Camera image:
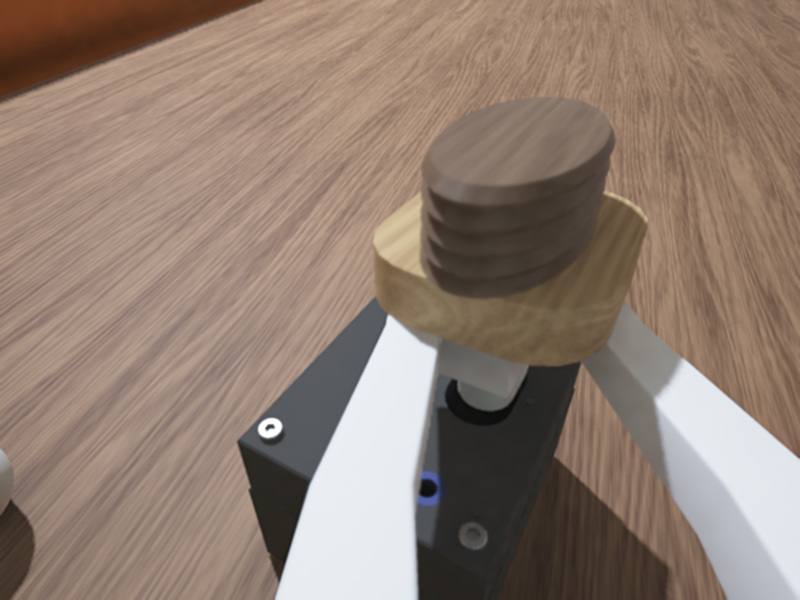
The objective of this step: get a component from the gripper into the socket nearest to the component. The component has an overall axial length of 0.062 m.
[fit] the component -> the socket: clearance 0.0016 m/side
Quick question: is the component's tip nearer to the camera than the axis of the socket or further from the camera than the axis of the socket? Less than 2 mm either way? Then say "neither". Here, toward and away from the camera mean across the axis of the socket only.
neither
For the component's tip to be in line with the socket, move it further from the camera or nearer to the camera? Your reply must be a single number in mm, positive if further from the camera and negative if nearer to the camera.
-1.5
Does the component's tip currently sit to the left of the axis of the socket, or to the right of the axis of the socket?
right
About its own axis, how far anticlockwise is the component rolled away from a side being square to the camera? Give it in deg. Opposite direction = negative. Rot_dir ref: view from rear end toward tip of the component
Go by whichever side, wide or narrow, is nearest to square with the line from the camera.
-16.1
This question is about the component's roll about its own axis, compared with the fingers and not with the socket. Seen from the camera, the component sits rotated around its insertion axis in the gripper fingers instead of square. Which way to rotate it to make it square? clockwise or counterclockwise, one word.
counterclockwise
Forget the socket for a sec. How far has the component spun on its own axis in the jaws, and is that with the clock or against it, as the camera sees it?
29.8 degrees with the clock
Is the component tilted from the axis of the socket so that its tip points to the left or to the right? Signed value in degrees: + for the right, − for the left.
1.6
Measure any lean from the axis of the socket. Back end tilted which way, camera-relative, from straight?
Away from the camera.
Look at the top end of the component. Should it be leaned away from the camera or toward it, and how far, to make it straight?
Toward the camera, 3.8 degrees
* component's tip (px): x=493, y=379
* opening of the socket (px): x=486, y=384
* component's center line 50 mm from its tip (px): x=517, y=192
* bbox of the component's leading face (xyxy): [460, 351, 525, 410]
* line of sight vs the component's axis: 47.1°
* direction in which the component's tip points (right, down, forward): [0.01, 0.82, 0.57]
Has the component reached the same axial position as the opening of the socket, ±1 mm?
yes
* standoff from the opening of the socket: 0.8 mm
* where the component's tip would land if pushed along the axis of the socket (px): x=492, y=381
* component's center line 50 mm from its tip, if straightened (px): x=523, y=200
